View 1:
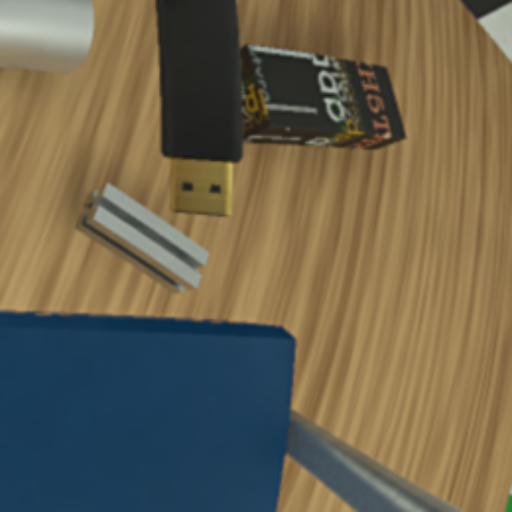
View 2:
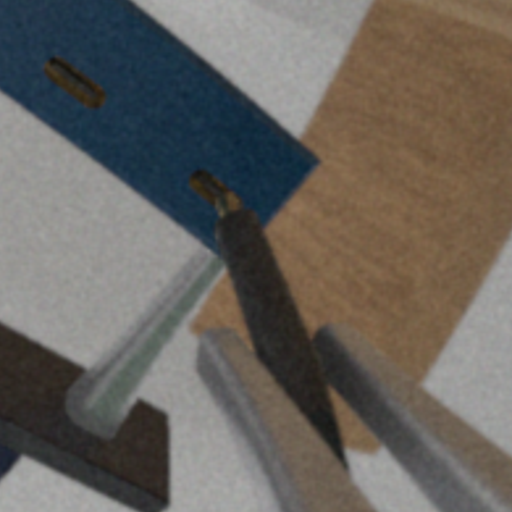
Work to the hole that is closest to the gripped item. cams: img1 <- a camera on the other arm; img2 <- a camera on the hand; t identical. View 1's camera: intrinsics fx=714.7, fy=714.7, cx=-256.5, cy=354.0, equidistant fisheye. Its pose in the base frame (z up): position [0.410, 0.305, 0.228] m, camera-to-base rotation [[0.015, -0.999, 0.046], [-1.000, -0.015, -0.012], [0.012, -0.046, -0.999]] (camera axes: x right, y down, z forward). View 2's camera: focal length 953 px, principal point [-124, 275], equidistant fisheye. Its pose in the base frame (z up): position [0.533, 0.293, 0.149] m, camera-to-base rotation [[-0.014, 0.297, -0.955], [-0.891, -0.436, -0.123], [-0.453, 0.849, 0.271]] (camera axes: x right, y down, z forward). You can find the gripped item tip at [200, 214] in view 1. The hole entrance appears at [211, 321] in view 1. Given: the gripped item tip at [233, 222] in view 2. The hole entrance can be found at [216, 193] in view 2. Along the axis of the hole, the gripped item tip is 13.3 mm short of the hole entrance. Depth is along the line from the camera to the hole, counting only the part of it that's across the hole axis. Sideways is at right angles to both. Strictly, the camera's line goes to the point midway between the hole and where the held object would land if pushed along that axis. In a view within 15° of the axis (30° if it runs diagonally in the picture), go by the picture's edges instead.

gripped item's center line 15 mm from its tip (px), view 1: [201, 96]
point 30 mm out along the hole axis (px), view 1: [206, 88]
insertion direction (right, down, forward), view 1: [-0.02, 1.00, 0.09]
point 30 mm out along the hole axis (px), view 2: [288, 294]
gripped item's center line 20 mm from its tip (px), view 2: [269, 314]
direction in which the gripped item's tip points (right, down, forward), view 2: [0.15, -0.49, 0.86]
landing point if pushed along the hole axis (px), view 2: [206, 184]
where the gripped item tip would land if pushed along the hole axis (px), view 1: [198, 320]

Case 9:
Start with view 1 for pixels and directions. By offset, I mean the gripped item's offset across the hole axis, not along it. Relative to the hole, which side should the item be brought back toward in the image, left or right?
Right

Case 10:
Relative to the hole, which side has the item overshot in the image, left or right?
Left

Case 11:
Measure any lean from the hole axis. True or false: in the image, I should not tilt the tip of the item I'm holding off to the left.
True

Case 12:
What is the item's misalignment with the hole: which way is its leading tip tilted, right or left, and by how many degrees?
Left, 3.1 degrees

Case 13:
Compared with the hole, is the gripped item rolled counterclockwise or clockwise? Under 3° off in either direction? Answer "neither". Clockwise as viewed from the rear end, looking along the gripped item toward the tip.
clockwise

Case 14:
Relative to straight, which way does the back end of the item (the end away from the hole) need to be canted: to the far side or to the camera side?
Far side

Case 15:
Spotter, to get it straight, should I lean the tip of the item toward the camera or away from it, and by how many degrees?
Toward the camera, 6.1°

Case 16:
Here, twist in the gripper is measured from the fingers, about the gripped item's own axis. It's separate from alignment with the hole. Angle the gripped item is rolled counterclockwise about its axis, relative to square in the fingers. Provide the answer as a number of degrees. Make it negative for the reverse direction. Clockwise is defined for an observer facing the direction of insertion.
25.8
